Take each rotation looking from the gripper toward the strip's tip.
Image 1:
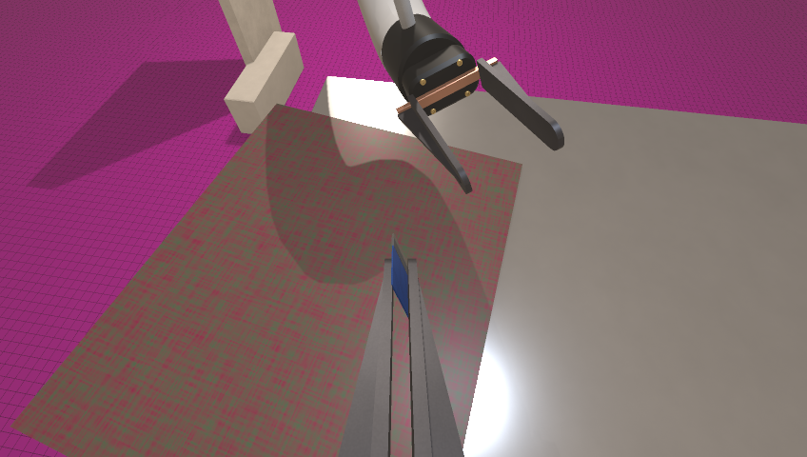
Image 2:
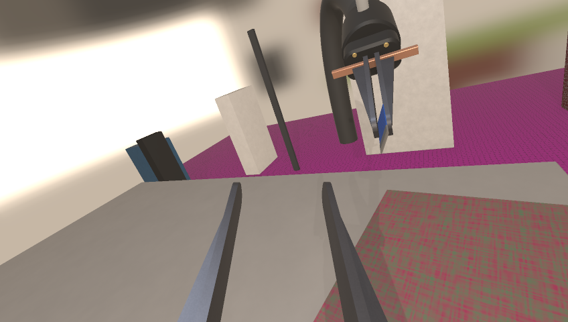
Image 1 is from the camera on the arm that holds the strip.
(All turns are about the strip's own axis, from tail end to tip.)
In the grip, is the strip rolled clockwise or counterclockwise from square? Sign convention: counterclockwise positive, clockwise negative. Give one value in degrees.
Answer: 20
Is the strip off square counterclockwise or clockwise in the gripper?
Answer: counterclockwise
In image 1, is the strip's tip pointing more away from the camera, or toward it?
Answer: away
